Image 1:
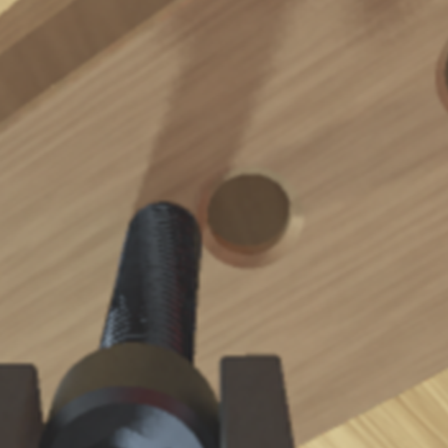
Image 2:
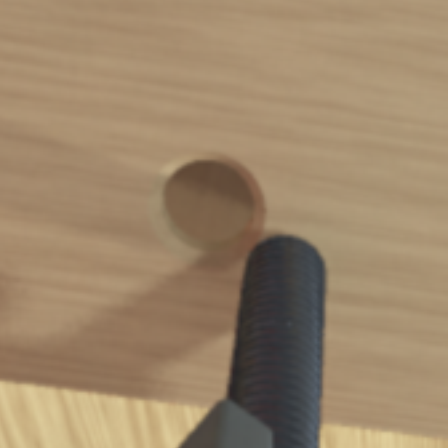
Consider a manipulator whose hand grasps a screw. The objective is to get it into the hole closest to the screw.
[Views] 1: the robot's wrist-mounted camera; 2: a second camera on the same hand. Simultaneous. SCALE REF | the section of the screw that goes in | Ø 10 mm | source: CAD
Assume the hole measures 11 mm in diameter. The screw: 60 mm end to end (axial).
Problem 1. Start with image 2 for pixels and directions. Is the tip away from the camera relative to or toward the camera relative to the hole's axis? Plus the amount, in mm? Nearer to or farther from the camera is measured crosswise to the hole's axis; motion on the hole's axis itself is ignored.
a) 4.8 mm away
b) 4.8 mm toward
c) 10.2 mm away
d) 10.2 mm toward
a

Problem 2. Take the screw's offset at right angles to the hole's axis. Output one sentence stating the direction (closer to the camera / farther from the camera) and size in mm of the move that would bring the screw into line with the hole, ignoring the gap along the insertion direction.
Move it 4.8 mm closer to the camera.

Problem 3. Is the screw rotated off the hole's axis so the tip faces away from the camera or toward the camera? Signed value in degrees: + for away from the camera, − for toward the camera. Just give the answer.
-4.8

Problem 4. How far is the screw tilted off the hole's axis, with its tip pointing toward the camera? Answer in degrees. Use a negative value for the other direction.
4.8

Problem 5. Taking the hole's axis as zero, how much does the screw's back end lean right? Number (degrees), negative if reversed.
-0.7

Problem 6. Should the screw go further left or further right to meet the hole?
left

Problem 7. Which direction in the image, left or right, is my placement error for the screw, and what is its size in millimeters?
Right, 9.9 mm
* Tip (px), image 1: (164, 237)
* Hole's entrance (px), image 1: (249, 219)
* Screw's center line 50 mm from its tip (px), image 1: (136, 419)
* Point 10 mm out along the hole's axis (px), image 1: (253, 251)
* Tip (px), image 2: (285, 270)
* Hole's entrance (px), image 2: (207, 211)
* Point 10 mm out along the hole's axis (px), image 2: (200, 246)
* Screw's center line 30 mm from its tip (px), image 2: (271, 421)
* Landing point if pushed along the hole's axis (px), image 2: (285, 261)
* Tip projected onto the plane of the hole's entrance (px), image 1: (164, 229)

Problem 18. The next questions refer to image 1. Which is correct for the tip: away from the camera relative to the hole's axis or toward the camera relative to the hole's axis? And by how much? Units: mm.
Away, 0.8 mm
